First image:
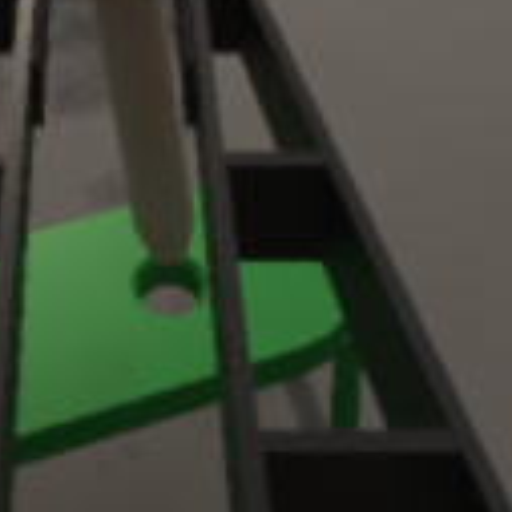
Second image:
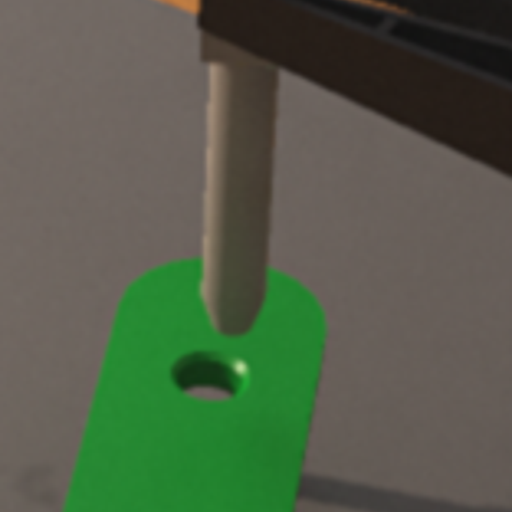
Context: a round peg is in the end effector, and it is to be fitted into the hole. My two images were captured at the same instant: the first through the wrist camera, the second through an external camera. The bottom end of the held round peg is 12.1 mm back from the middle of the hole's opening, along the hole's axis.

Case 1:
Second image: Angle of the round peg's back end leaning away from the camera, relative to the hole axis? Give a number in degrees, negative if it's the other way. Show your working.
Leading end at [232, 322]
50 mm back along its center line: [244, 75]
If it were straight, that would be at [260, 58]
The difference has a component of 17.0 px towards the camera
At about 3.6 px/mm, that's 17.0 / 3.6 = 4.7 mm
Its back end leans asin(4.7 / 50) = 5° that way, so its leading end points away from the camera
Answer: -5
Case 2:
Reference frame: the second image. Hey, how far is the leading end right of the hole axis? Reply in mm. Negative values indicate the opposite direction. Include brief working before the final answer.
Leading end at [232, 322], hole at [210, 375]
Gap along the axis ≈ 12.1 mm
Pushed straight in, it lands at [226, 381]
Its miss has a component of 17.1 px right
Scale that way ≈ 6.05 px/mm
Offset = 17.1 / 6.05 = 2.8 mm
Answer: 2.8
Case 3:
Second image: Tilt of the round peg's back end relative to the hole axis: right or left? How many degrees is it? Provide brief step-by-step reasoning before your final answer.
Leading end at [232, 322]
50 mm back along its center line: [244, 75]
If it were straight, that would be at [260, 58]
The difference has a component of 14.5 px left
At about 6.61 px/mm, that's 14.5 / 6.61 = 2.2 mm
Its back end leans asin(2.2 / 50) = 3° that way, so its leading end points right
Answer: 3° left
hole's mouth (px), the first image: [169, 284]
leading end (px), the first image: [168, 247]
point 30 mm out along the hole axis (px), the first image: [165, 149]
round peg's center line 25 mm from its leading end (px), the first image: [148, 129]
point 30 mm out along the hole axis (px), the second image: [225, 225]
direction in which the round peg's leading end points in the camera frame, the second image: [0.02, 0.65, 0.76]
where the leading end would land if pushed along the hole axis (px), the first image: [170, 300]
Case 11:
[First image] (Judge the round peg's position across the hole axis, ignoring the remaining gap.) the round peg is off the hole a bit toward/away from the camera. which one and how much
toward, 3.1 mm
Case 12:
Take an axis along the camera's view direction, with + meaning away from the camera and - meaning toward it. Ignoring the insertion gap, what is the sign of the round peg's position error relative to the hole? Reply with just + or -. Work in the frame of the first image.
-
